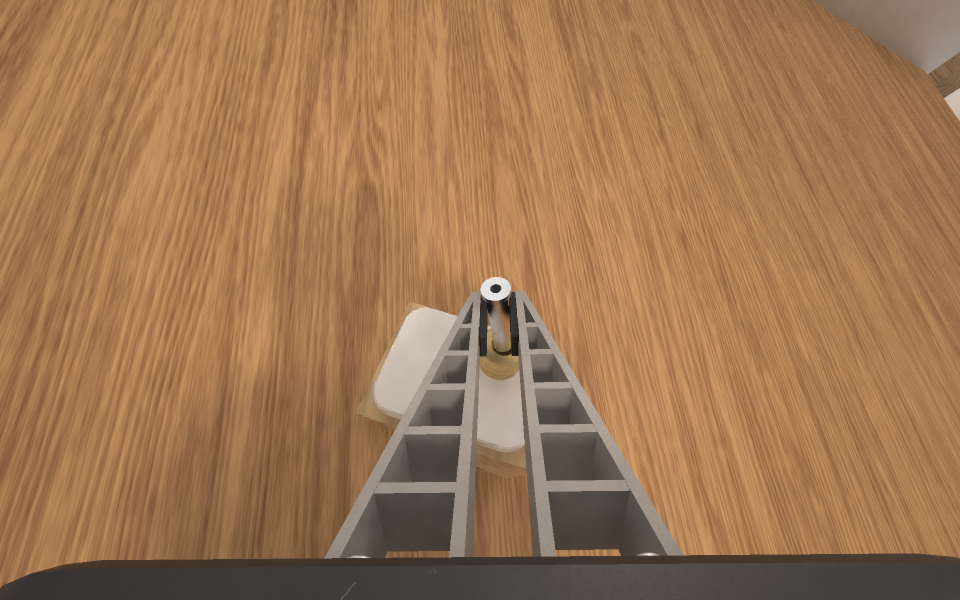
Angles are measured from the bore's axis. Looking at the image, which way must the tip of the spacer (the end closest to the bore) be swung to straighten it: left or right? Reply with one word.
left
